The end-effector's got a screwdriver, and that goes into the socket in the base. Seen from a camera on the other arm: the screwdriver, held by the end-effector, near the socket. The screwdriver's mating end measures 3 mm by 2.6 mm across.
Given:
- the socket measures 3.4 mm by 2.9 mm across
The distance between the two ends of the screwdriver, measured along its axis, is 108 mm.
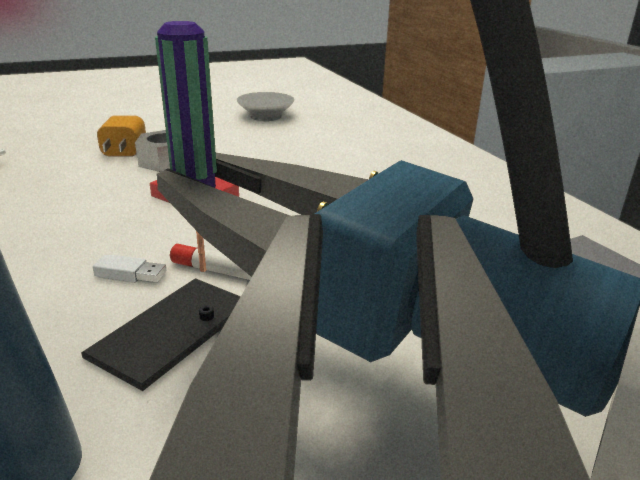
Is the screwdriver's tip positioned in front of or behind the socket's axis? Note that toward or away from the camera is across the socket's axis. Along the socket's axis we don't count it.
behind
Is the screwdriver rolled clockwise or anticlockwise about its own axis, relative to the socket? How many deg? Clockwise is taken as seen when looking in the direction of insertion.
Hard to tell from this view: somewhere between 58.0° clockwise and 5.0° anticlockwise. A closer look or another angle would help.
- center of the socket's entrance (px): (206, 308)
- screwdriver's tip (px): (203, 270)
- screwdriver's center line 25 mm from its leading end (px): (198, 222)
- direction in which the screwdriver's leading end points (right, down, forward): [-0.02, 0.88, 0.48]
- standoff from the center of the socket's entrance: 20.1 mm
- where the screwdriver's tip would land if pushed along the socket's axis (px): (206, 306)
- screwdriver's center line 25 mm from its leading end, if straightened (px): (198, 222)
